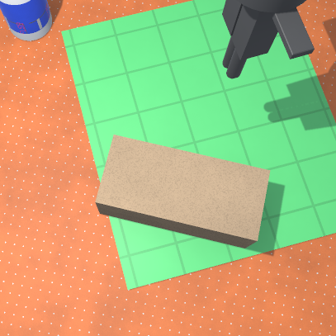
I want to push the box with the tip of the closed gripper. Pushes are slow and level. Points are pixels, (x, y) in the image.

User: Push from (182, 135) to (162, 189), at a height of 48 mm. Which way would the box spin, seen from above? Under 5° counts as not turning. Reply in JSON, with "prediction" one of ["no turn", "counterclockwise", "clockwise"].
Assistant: {"prediction": "counterclockwise"}
